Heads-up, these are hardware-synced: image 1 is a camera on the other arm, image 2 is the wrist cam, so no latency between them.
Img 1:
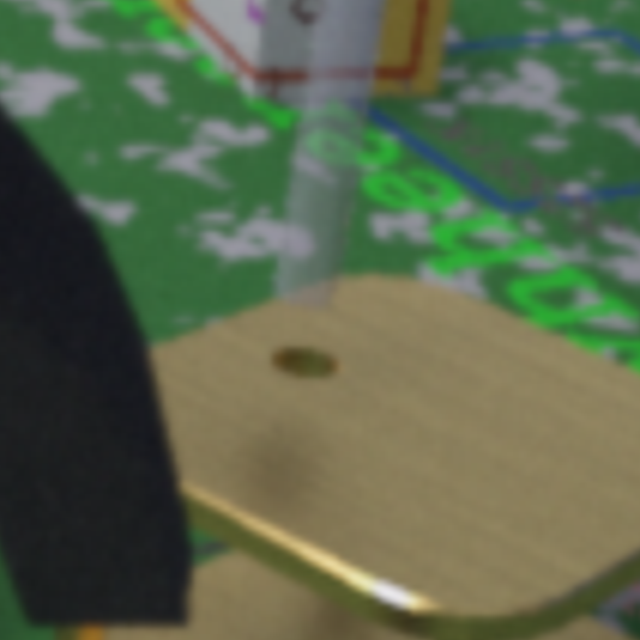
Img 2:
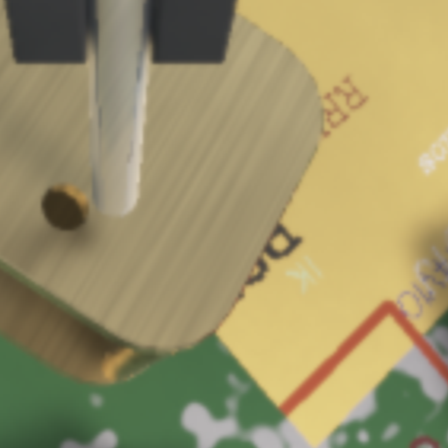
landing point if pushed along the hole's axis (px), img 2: (97, 212)
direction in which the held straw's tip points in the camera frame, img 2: [0.00, 0.42, 0.91]
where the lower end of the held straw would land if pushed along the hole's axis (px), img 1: (293, 381)
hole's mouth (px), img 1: (305, 362)
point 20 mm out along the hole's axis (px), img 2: (105, 162)
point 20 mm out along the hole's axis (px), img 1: (330, 176)
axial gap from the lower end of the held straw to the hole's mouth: 8.8 mm
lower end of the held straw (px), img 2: (115, 194)
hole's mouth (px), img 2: (65, 206)
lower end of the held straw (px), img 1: (304, 301)
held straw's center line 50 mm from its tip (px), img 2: (118, 44)
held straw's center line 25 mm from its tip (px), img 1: (345, 41)
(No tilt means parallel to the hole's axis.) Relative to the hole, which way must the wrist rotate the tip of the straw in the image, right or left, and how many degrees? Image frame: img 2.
Left, 16 degrees
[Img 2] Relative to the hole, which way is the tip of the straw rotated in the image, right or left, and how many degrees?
Right, 16 degrees
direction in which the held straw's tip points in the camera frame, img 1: [-0.17, 0.96, 0.22]
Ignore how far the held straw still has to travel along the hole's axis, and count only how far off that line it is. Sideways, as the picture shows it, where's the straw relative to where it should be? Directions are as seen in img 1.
Too far left
